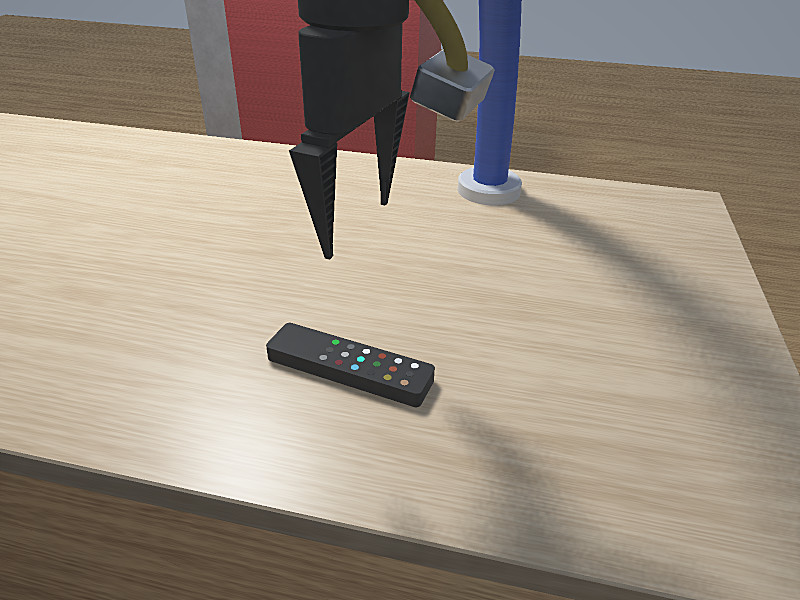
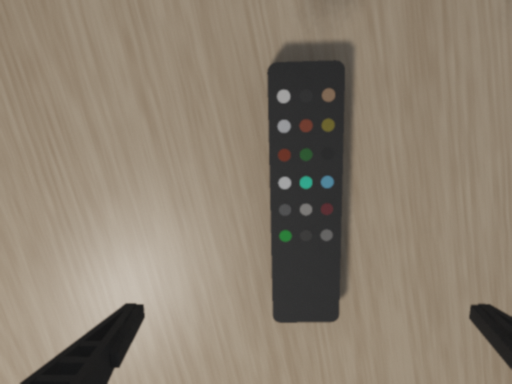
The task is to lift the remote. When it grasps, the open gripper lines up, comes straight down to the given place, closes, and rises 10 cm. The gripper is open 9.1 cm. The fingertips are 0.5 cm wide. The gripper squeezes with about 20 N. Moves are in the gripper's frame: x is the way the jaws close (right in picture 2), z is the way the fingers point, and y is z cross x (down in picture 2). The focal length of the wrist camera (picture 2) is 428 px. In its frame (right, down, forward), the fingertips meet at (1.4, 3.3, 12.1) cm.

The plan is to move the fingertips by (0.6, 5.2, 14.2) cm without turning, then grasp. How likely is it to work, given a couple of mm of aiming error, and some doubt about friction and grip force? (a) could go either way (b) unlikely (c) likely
c

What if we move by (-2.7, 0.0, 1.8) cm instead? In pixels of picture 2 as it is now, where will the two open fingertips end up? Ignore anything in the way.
(77, 280) and (356, 280)
